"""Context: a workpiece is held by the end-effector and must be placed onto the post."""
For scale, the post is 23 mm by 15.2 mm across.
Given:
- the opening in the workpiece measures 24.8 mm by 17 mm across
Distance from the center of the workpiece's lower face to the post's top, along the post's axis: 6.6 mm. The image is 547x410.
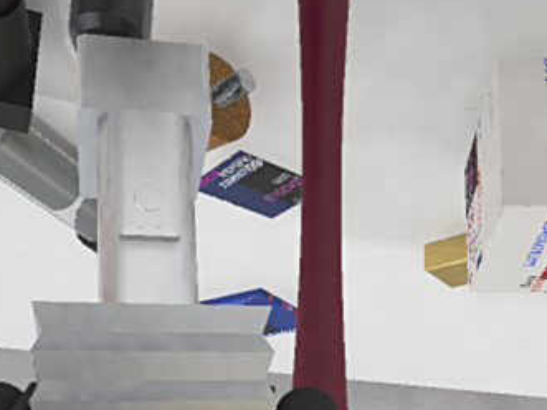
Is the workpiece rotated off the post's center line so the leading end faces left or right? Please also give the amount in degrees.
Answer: Left, 4°
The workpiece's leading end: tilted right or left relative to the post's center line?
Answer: Left
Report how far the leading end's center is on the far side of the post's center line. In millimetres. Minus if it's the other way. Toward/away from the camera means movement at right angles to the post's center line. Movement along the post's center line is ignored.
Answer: 1
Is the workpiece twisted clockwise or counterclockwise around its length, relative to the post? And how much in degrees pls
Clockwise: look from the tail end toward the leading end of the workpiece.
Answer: Clockwise, 12°
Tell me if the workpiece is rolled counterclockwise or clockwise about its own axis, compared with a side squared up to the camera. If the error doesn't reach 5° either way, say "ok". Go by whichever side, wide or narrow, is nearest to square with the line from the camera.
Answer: ok
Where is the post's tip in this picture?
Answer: (109, 56)
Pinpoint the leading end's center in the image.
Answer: (140, 91)
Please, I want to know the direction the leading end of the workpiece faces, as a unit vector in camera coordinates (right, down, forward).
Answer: [-0.08, -0.95, 0.29]
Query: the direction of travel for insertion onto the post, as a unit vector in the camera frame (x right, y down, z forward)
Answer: [0.01, -0.97, 0.26]
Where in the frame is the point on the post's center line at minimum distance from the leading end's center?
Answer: (107, 84)
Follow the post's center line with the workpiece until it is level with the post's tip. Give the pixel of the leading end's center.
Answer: (142, 63)
